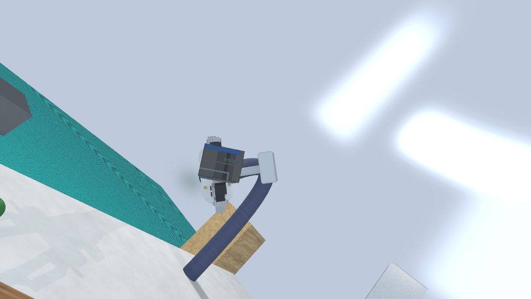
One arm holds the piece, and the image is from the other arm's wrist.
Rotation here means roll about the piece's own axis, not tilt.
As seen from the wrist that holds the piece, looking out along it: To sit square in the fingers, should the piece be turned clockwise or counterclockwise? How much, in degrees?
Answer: 18° clockwise

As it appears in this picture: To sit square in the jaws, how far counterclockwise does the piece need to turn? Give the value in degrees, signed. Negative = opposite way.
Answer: 18

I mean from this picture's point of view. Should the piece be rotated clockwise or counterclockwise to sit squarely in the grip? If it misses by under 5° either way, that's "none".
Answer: Counterclockwise
